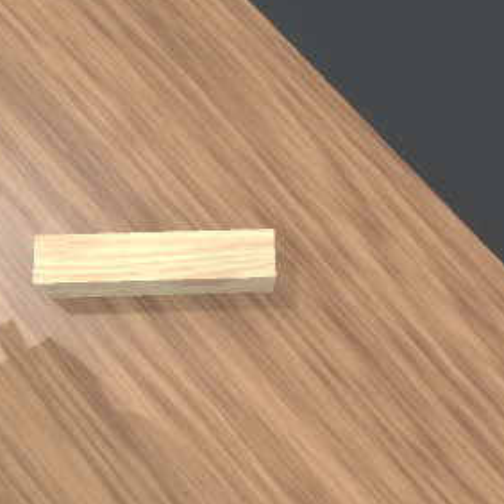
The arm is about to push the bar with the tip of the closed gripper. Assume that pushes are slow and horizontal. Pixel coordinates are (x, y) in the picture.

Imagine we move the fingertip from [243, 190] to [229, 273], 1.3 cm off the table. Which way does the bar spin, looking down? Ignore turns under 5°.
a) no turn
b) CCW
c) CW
c
